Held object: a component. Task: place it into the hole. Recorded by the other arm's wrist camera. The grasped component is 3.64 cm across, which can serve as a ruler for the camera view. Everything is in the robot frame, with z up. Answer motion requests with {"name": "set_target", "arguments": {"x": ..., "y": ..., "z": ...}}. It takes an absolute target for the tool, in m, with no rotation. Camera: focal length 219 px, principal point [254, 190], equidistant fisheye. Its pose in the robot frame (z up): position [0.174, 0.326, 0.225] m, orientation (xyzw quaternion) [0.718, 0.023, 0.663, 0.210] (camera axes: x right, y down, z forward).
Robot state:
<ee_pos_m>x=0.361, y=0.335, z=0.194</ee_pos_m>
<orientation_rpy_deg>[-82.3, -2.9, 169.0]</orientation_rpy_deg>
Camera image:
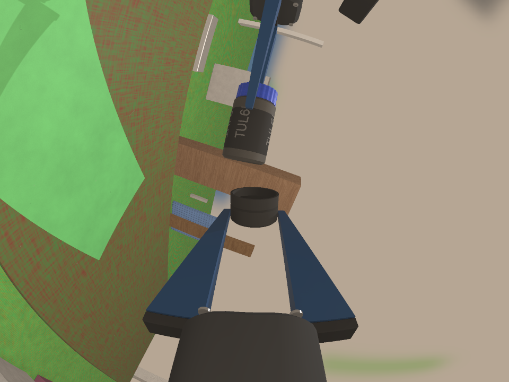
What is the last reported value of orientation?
[-82.3, -2.9, 169.0]
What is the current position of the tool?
x=0.361, y=0.335, z=0.194
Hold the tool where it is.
{"name": "set_target", "arguments": {"x": 0.361, "y": 0.335, "z": 0.194}}
